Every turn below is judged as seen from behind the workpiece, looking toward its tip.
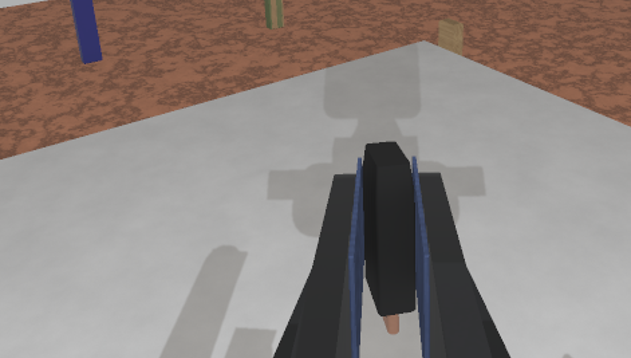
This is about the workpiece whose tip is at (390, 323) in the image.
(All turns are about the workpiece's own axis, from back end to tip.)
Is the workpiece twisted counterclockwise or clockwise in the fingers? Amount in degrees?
13 degrees counterclockwise
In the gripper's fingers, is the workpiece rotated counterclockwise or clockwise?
Counterclockwise
